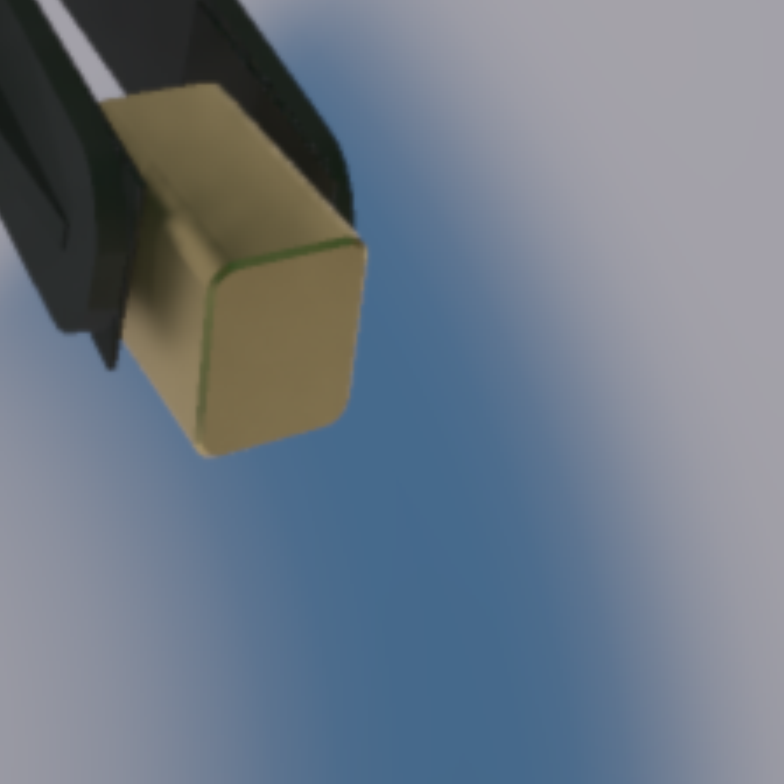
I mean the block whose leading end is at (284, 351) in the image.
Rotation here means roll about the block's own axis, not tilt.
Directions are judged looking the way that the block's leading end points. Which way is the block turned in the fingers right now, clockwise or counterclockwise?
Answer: clockwise
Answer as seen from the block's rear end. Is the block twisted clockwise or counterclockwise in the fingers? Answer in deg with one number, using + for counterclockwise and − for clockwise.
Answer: -6
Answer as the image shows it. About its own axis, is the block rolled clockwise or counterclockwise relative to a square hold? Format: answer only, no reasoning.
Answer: counterclockwise
